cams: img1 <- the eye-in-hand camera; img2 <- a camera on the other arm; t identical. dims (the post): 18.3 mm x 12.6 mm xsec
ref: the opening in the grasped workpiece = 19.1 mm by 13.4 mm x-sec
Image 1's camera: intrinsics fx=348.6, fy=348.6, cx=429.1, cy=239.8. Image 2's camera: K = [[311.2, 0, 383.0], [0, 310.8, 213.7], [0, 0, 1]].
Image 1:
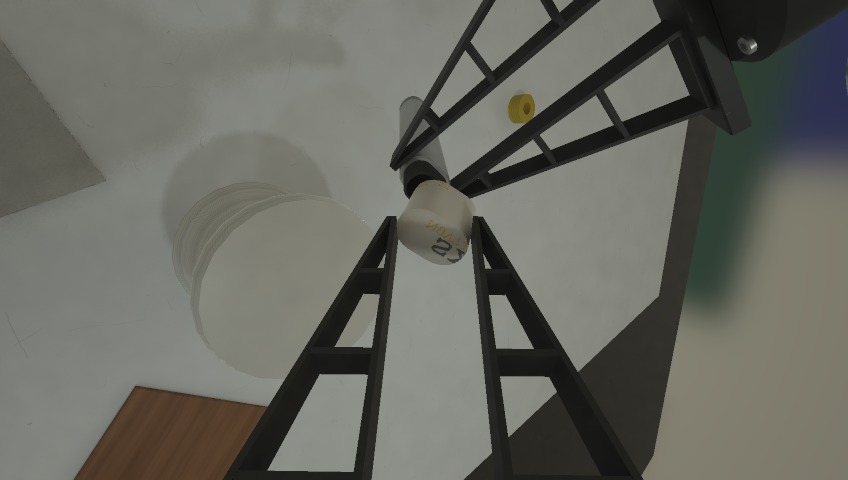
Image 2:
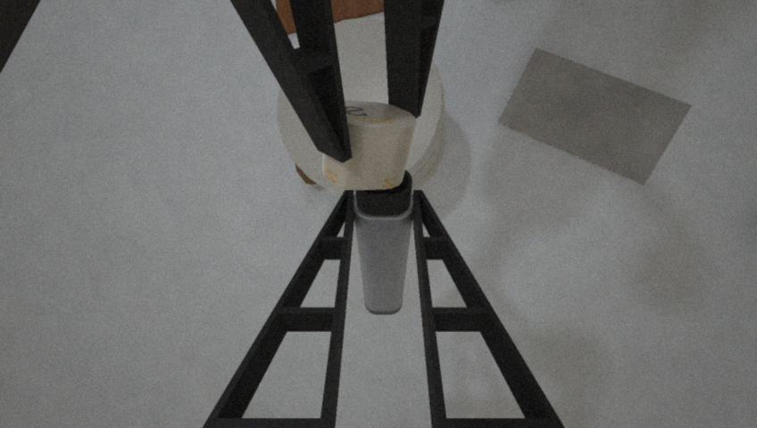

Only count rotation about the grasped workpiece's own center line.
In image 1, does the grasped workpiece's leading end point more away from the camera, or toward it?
away
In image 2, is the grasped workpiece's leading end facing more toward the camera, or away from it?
away
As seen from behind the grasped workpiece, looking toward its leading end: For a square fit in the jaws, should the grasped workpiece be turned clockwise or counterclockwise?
counterclockwise
